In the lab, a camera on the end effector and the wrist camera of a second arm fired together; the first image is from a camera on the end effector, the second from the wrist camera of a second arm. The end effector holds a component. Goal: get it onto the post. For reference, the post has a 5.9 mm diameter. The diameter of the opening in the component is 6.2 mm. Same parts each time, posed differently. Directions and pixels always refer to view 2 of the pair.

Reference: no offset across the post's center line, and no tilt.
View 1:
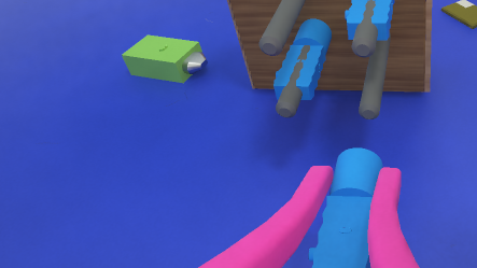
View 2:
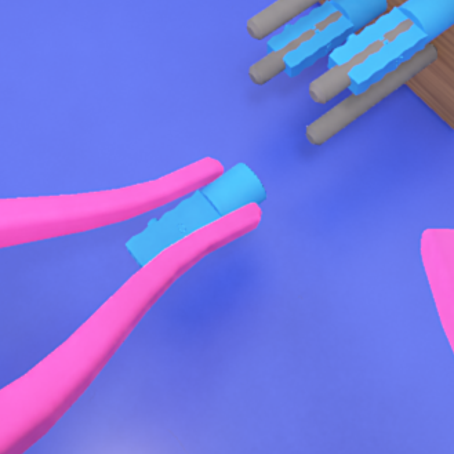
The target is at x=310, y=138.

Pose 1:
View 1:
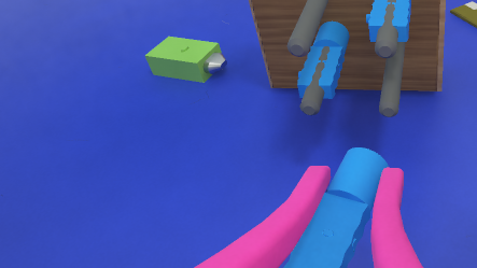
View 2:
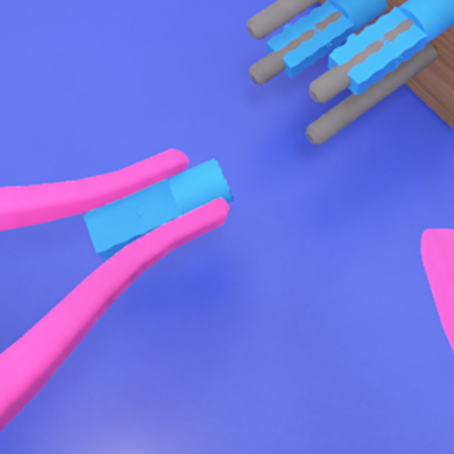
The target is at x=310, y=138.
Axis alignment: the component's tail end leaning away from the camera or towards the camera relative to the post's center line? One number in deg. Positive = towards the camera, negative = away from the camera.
-12.6

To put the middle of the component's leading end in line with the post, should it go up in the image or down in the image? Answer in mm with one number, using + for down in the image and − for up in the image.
4.5
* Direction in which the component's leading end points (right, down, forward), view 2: [0.91, -0.40, 0.07]
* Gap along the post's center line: 25.3 mm

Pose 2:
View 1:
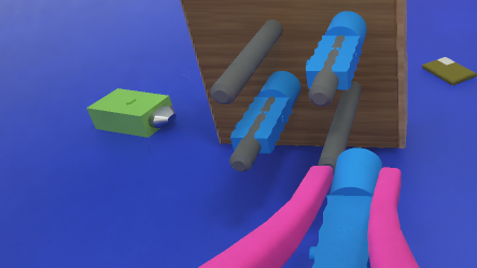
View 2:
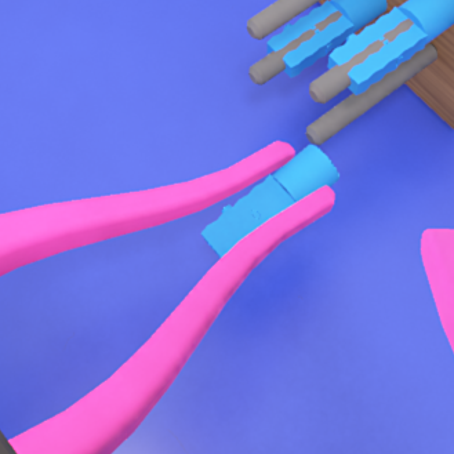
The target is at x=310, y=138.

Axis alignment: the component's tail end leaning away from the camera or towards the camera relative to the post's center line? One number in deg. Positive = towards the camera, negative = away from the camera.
-5.9

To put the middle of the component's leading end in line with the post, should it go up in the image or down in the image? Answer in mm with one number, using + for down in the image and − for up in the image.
-6.9
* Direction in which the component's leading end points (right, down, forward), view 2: [0.76, -0.61, 0.19]
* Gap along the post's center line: 3.0 mm
